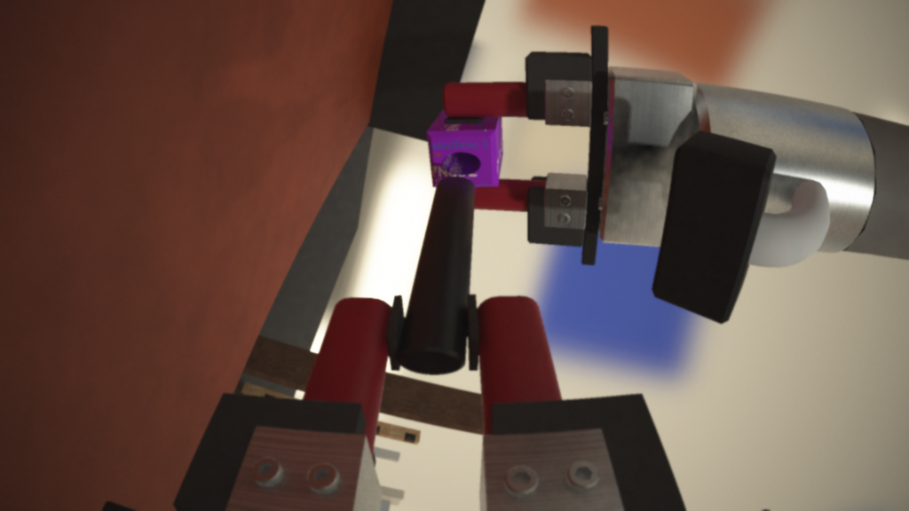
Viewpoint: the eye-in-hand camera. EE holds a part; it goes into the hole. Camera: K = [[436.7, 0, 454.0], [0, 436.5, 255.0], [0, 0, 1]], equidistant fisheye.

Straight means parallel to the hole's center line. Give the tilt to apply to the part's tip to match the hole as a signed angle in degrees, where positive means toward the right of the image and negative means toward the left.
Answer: +5°

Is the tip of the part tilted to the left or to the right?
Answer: The tip is tilted to the left.

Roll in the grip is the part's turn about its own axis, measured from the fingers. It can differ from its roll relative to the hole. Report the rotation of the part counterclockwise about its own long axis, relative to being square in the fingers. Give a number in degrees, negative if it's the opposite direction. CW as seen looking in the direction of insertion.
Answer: 0

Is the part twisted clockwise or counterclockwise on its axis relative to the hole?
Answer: Clockwise

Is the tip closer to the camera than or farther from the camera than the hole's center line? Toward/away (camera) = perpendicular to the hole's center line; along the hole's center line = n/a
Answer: Farther

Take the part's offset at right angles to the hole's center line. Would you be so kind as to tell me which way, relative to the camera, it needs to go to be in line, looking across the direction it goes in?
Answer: Toward the camera

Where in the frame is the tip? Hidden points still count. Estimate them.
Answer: [455, 186]

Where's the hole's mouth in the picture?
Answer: [461, 163]

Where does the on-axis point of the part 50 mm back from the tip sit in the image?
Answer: [443, 268]

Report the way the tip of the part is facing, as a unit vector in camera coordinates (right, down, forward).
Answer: [0.06, -0.55, 0.83]

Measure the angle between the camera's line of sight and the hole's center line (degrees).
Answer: 22°

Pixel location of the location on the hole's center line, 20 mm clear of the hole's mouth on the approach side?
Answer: [453, 184]

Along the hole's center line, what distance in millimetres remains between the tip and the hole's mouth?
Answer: 15.6 mm

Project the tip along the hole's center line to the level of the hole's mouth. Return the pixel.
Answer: [461, 170]

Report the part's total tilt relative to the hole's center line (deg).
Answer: 5°
